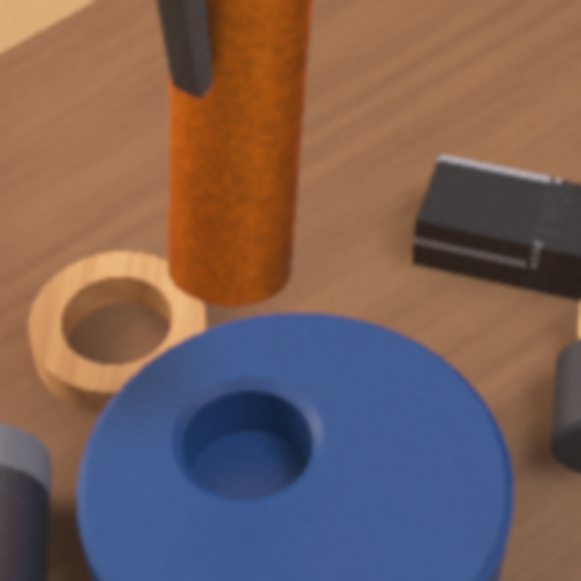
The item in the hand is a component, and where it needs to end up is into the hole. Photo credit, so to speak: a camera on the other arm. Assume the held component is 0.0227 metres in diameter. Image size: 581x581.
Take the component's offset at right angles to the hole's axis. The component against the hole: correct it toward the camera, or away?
toward the camera
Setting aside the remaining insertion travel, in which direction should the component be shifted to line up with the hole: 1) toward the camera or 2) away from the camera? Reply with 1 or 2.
1
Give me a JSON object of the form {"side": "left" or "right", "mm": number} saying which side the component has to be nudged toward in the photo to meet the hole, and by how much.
{"side": "right", "mm": 1}
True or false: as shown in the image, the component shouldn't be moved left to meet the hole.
True
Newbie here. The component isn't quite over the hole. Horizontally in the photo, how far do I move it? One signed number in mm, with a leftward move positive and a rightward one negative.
-1 mm
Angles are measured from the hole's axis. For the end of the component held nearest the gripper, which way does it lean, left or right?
right
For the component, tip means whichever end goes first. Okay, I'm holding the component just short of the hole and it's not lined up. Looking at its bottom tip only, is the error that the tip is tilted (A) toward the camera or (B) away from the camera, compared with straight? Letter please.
A
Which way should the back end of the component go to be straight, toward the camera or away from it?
Toward the camera, by 13°.
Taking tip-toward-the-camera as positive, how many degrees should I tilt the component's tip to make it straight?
-13 degrees
